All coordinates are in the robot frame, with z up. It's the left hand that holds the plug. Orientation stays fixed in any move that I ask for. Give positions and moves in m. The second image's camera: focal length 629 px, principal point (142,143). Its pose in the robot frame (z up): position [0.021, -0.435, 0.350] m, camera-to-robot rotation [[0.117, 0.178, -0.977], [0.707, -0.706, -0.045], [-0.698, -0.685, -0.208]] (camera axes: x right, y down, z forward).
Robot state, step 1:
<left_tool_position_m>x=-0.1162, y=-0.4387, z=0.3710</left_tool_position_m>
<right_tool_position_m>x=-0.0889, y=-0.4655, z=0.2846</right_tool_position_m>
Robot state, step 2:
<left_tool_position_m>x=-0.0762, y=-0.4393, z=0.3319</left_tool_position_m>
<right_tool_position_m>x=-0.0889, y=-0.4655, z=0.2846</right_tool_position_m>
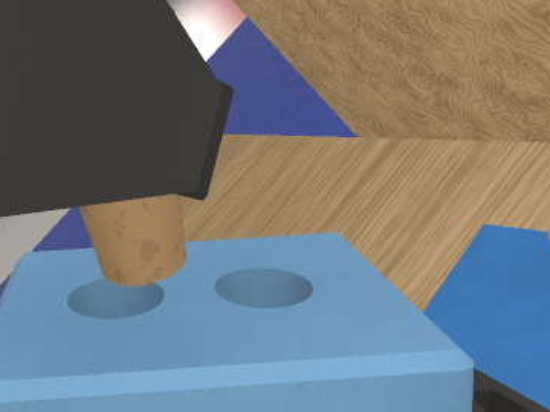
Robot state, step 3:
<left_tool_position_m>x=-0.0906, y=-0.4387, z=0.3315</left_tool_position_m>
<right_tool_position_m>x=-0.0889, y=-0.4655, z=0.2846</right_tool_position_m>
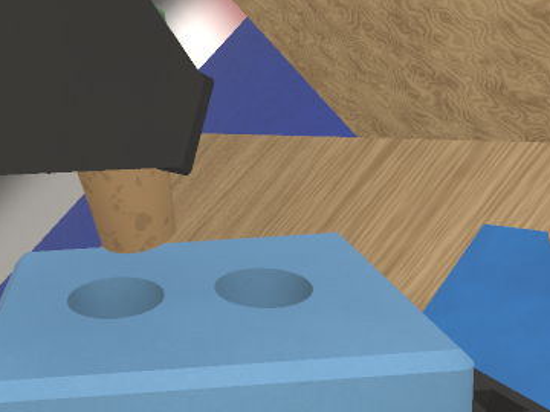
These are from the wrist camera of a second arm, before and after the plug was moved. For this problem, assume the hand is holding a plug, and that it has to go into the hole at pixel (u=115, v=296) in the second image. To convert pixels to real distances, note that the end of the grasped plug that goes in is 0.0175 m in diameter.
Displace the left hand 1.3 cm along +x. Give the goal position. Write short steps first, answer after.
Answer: Now at x=-0.0906, y=-0.4387, z=0.3315
Move by x=0.0130, y=0.0000, z=0.0000
x: -0.0906 + 0.0130 = -0.0776
y: -0.4387 + 0.0000 = -0.4387
z: 0.3315 + 0.0000 = 0.3315
Final answer: x=-0.0776, y=-0.4387, z=0.3315
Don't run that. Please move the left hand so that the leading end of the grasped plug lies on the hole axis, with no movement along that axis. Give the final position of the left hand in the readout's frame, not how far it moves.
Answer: x=-0.0870, y=-0.4426, z=0.3349
